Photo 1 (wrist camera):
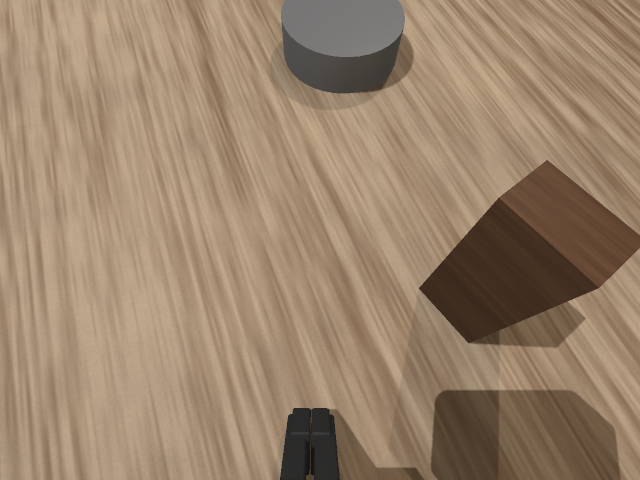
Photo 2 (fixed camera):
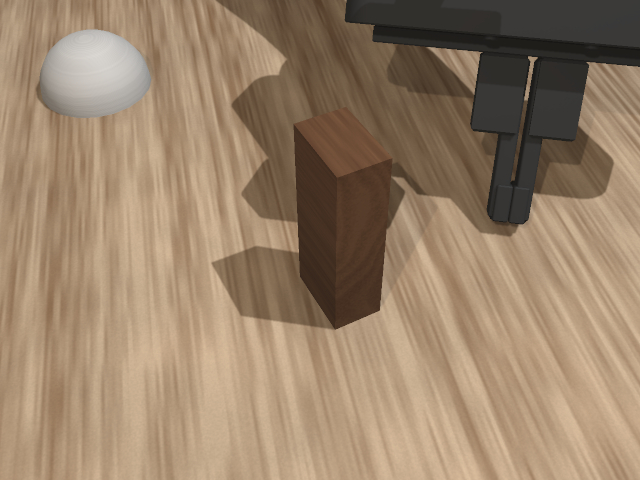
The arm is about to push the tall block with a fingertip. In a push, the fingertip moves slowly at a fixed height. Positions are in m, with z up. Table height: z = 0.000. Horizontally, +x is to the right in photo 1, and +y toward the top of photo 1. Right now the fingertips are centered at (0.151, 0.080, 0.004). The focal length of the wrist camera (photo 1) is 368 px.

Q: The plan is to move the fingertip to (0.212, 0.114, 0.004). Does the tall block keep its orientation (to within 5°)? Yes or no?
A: No
